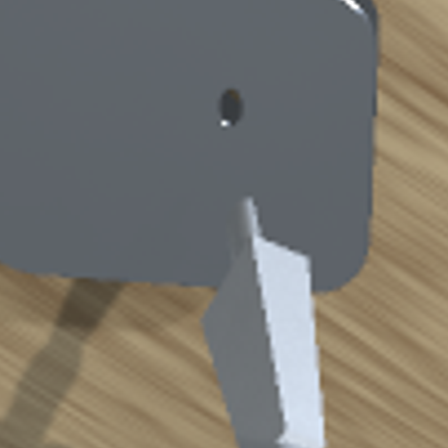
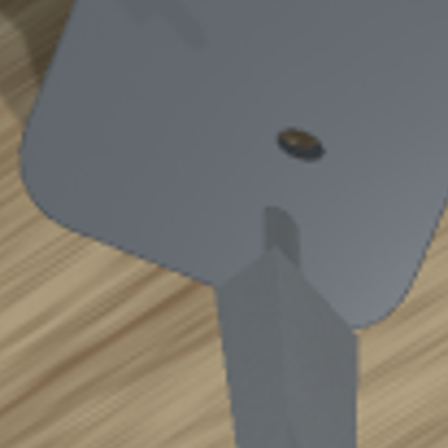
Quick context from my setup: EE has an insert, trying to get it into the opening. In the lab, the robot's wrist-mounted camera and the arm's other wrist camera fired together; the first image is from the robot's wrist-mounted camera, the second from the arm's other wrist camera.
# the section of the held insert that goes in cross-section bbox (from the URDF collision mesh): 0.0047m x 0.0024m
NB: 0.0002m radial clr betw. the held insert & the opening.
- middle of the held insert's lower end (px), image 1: [239, 215]
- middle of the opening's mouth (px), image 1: [230, 107]
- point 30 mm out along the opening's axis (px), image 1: [194, 255]
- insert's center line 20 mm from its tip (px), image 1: [259, 318]
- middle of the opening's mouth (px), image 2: [300, 145]
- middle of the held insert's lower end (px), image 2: [281, 224]
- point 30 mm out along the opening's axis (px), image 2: [316, 221]
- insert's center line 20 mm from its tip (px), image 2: [289, 348]
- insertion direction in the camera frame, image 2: [-0.03, -0.10, 0.99]
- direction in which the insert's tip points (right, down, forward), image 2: [-0.02, -0.33, 0.94]
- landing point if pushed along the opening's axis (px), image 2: [275, 171]
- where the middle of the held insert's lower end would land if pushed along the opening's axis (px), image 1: [259, 119]
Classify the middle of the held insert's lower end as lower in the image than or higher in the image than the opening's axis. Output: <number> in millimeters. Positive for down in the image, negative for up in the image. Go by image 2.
3
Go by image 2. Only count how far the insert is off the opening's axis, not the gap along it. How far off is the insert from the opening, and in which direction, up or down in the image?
3 mm down
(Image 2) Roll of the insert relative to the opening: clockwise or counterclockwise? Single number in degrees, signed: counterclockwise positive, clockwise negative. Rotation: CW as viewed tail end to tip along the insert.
-28
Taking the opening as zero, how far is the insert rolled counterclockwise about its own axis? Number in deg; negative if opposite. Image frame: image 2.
-28
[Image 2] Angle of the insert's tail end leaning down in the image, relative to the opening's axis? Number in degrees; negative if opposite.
13
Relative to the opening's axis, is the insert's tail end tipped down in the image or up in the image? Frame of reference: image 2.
down
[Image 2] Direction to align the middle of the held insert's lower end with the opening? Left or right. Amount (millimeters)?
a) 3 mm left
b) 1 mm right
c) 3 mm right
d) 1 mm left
c
